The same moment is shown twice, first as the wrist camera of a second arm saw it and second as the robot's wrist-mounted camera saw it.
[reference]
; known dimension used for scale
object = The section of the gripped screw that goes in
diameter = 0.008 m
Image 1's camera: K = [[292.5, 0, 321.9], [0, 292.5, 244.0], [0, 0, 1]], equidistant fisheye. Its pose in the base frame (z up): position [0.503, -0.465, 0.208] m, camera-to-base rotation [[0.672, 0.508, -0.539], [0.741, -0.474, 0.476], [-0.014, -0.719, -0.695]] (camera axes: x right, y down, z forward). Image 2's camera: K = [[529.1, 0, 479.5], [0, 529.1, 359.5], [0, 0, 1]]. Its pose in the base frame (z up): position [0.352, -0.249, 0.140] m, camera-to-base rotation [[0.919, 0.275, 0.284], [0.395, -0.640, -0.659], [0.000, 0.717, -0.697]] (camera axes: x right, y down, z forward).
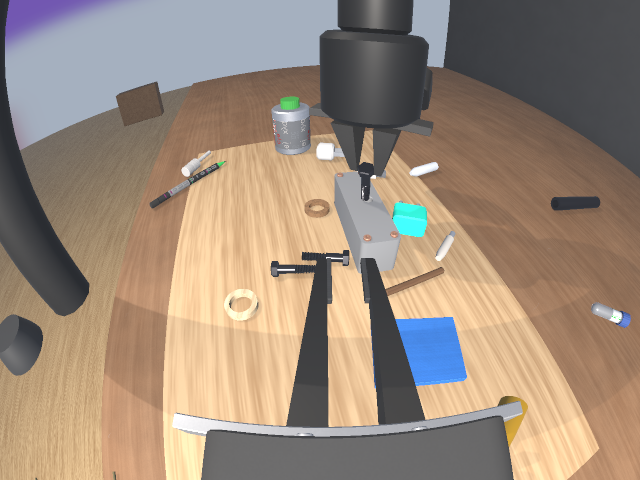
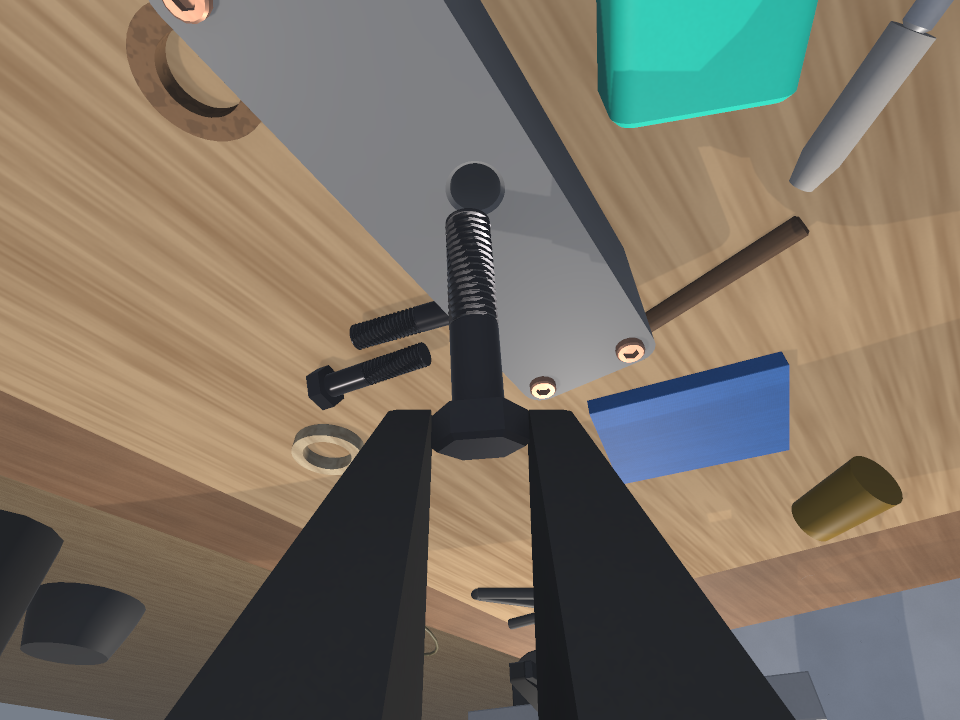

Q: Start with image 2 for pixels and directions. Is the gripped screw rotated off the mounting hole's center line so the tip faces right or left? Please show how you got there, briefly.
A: Tip at (467, 222)
30 mm back along its center line: (477, 381)
If it were straight, that would be at (463, 341)
The difference has a component of 14.3 px right
At about 7.04 px/mm, that's 14.3 / 7.04 = 2.0 mm
Its back end leans asin(2.0 / 30) = 4° that way, so its tip points left
Answer: Left

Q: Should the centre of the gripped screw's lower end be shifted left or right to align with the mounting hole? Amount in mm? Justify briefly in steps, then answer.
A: Tip at (467, 222), mounting hole at (475, 189)
Gap along the axis ≈ 3.6 mm
Pushed straight in, it lands at (467, 211)
Its miss has a component of 6.8 px left
Scale that way ≈ 5.7 px/mm
Offset = 6.8 / 5.7 = 1.2 mm
Answer: Right, 1.2 mm

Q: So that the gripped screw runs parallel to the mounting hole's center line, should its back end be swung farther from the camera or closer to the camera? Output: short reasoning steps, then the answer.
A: Tip at (467, 222)
30 mm back along its center line: (477, 381)
If it were straight, that would be at (463, 341)
The difference has a component of 48.0 px farther from the camera
At about 4.88 px/mm, that's 48.0 / 4.88 = 9.8 mm
Its back end leans asin(9.8 / 30) = 19° that way, so its tip points closer to the camera
Answer: Closer

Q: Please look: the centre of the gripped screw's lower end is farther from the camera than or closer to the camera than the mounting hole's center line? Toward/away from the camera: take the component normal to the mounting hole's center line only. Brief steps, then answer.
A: Image 2: tip at (467, 222), mounting hole at (475, 189)
Image 1: tip at (365, 197), mounting hole at (367, 199)
Let g be the gap along the axis, d the offset away from image 2's camera, and s the offset to the right in image 2
s ≈ -1.2 mm
In image 2 it looks 5.4 mm out along the axis: 0.47 g + 0.88 d + 0.01 s = 5.4
In image 1 it looks 0.8 mm out along the axis: 0.82 g - 0.55 d - 0.16 s = 0.8
Solving: g = 3.6 mm, d = 4.2 mm
Answer: Farther
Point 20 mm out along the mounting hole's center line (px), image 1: (369, 180)
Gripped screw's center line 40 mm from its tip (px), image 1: (366, 167)
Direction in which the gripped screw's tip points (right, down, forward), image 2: [-0.06, -0.91, 0.42]
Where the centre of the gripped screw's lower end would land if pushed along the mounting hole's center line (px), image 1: (364, 201)
